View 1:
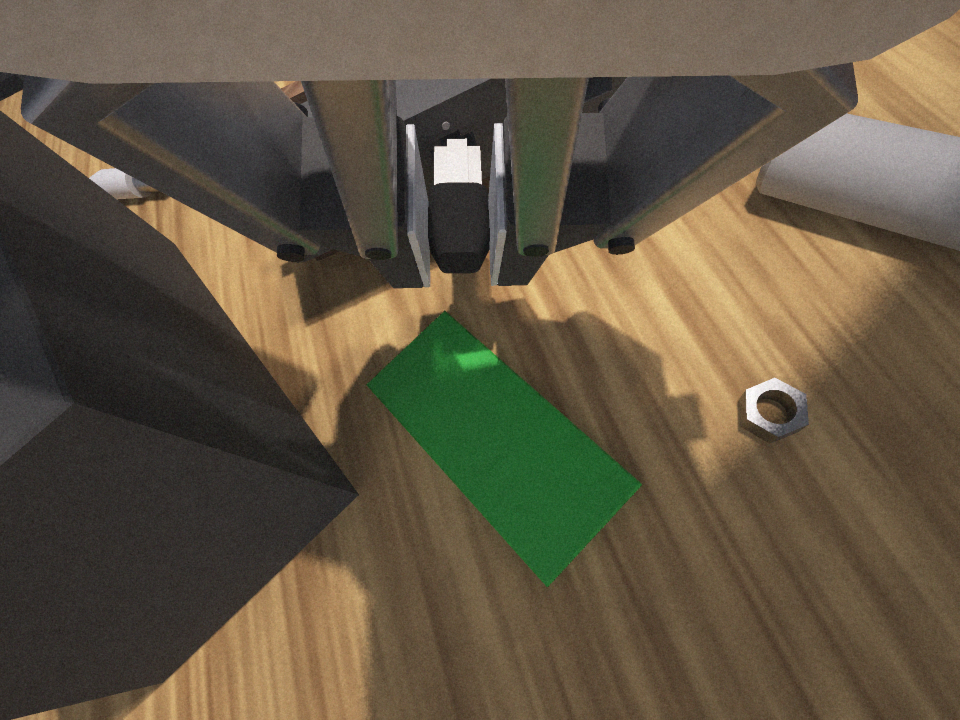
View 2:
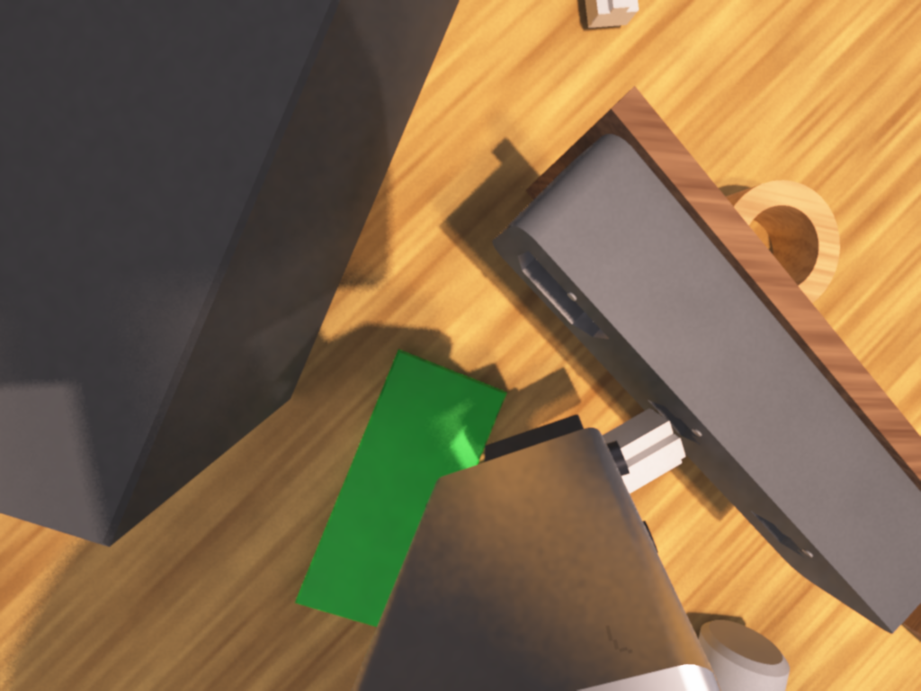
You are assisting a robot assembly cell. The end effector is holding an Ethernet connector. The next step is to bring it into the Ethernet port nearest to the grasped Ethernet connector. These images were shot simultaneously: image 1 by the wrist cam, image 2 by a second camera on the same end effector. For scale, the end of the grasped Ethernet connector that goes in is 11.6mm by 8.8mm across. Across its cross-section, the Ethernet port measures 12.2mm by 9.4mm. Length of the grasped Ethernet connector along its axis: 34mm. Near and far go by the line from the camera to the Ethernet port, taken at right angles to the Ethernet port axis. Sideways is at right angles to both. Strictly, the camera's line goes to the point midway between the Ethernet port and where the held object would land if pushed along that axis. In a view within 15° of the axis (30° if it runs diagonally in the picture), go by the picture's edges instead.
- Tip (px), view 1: (457, 156)
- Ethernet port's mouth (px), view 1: (455, 152)
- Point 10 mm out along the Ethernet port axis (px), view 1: (467, 176)
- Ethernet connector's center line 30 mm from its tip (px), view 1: (459, 248)
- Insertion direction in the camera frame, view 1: [-0.33, -0.82, 0.46]
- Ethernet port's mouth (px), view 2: (673, 421)
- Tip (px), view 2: (666, 434)
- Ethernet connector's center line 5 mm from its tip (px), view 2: (647, 445)
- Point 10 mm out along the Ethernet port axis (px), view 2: (642, 453)
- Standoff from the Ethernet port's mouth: 4 mm
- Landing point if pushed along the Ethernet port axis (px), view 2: (677, 423)
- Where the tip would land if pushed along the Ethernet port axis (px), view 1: (453, 147)

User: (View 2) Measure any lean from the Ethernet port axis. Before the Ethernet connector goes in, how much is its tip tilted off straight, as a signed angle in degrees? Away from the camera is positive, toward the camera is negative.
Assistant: +10.6°

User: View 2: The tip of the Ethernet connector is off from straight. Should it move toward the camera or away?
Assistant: toward

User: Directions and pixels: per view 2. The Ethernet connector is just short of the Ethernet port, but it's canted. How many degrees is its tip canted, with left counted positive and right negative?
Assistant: -14.5°

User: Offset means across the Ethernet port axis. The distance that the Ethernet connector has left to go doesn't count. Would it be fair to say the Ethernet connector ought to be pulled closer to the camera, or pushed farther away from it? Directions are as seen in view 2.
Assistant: pushed

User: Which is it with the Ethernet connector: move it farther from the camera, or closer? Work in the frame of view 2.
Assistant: Move it farther from the camera, 1 mm.

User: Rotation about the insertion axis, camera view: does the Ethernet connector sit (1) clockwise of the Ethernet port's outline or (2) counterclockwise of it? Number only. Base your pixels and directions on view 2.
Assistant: 1

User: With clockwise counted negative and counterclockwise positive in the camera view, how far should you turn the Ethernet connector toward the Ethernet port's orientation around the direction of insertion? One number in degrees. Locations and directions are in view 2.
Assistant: +14.4°

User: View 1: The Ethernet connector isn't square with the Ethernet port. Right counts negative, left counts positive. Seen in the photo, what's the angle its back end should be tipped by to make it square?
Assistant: -17.7°

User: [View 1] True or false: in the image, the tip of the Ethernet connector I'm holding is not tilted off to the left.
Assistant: True
